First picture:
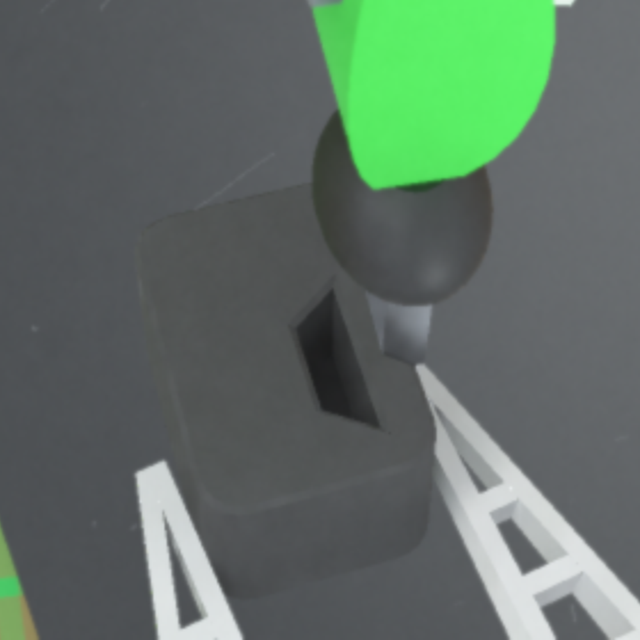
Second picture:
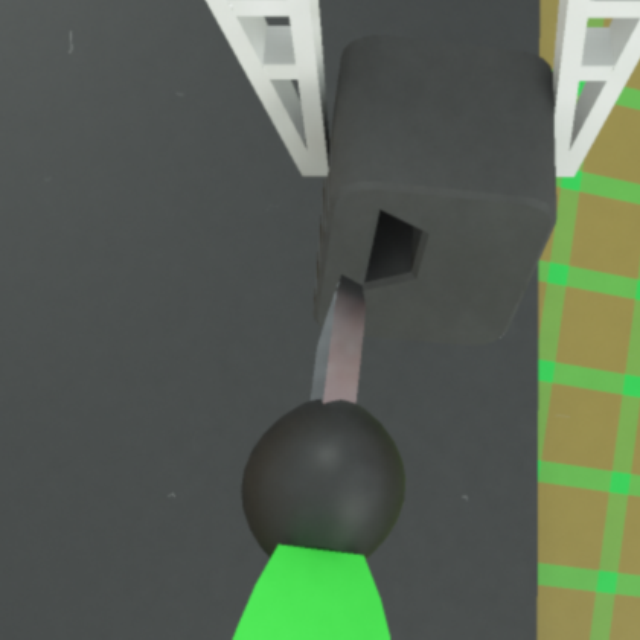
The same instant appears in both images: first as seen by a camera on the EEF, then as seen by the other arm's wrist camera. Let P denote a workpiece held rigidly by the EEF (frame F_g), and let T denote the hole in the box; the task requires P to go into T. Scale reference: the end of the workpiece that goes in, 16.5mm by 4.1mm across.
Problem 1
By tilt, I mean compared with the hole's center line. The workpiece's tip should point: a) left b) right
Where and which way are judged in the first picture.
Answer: b
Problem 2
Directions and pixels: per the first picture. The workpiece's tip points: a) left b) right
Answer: a
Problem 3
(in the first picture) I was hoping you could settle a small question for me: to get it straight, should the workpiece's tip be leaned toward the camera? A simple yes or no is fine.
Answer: No
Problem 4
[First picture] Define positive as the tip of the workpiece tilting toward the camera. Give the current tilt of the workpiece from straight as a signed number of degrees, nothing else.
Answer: 1.8
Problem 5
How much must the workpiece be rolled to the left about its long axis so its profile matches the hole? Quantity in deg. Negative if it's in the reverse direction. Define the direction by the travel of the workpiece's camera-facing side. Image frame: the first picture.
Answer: -4.2
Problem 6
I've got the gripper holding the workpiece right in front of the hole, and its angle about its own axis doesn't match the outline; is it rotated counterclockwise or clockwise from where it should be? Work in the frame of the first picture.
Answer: It's rotated 4.2° clockwise from where it should be.
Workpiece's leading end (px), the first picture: (387, 324)
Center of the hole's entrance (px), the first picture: (332, 358)
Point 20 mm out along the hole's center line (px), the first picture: (333, 265)
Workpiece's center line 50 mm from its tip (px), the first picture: (418, 37)
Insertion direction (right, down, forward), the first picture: [-0.05, 0.65, 0.76]
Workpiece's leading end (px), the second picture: (345, 296)
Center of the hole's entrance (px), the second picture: (394, 254)
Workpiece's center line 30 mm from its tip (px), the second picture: (318, 529)
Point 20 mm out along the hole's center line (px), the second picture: (387, 395)
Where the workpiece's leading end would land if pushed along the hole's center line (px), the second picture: (349, 243)
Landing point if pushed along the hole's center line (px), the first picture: (385, 359)
